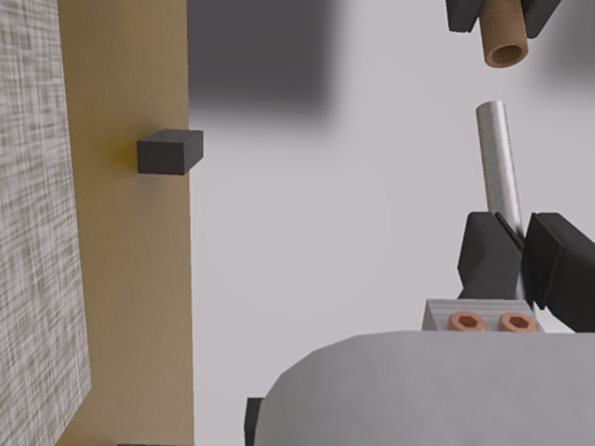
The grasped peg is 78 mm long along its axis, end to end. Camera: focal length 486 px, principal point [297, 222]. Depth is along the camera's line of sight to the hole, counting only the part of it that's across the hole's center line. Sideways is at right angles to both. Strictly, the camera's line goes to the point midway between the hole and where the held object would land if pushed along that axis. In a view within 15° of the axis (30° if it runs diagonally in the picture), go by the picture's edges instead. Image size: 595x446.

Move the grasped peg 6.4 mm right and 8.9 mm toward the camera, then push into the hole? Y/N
No. That move goes the wrong way. Move the grasped peg 6.4 mm right and 8.9 mm away from the camera. Then push it straight in.
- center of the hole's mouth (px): [506, 56]
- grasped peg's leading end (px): [490, 108]
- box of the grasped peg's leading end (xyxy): [475, 100, 505, 116]
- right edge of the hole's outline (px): [521, 52]
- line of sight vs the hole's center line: 54 degrees
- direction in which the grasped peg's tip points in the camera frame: [0.02, -0.94, 0.34]
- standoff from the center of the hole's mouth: 22.6 mm
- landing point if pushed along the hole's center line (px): [481, 44]
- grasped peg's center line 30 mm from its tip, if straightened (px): [503, 206]
